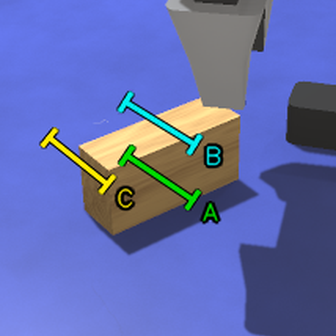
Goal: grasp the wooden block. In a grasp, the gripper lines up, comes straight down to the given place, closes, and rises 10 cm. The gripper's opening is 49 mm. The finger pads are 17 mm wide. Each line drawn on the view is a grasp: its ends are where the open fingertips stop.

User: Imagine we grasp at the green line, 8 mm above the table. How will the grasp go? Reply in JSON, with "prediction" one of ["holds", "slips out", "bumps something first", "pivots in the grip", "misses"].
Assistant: {"prediction": "holds"}
